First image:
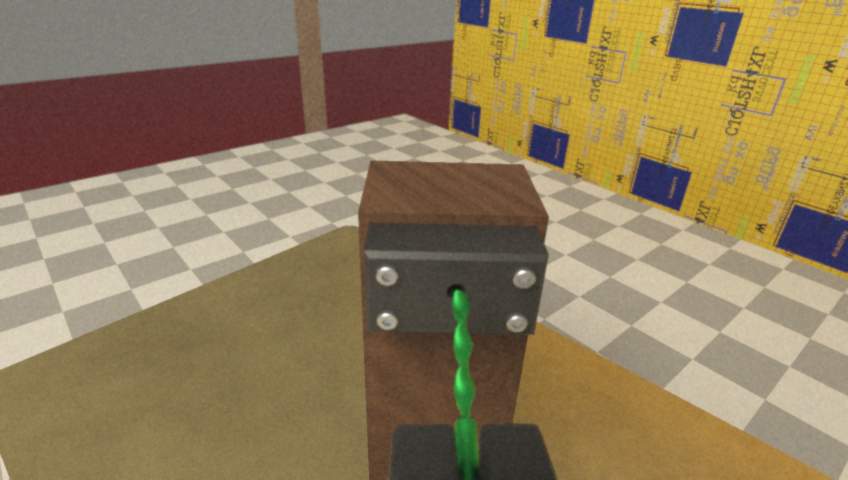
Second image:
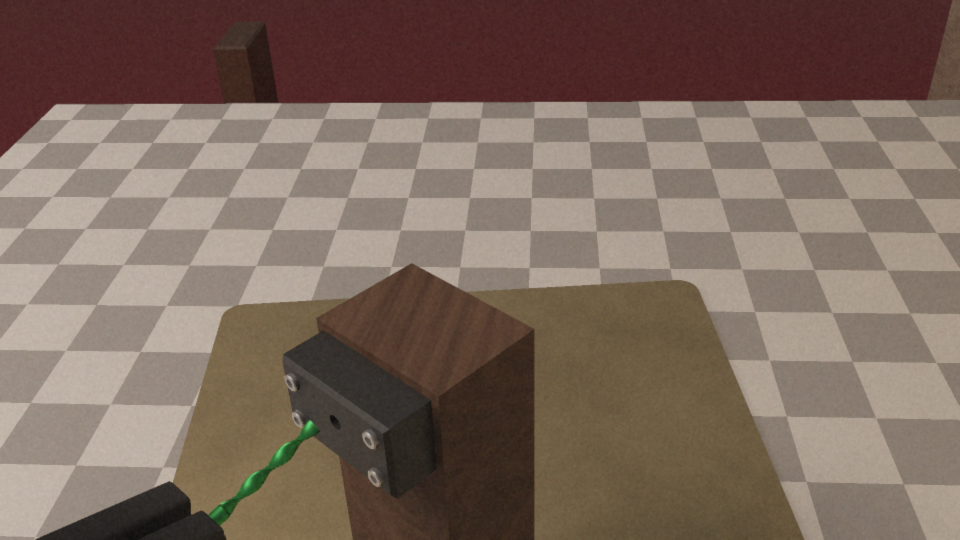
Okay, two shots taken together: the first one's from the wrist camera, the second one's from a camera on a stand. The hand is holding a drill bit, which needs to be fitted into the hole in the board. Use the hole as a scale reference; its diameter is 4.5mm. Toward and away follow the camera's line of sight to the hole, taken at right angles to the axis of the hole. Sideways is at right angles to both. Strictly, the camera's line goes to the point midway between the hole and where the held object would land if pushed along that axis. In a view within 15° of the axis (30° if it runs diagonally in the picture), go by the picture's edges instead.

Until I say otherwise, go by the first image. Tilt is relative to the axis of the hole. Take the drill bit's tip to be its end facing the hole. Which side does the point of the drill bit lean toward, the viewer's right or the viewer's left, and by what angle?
The viewer's right, 4°
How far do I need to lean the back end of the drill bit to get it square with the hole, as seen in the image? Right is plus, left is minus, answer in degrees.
4°
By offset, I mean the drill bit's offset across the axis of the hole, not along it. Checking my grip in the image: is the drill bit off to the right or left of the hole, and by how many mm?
Right, 1.1 mm
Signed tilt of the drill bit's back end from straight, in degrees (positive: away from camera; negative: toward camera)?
+16°
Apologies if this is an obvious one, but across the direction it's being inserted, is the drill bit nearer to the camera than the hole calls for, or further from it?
nearer
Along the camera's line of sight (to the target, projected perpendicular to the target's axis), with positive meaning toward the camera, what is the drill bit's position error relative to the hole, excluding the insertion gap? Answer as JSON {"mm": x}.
{"mm": 3.6}
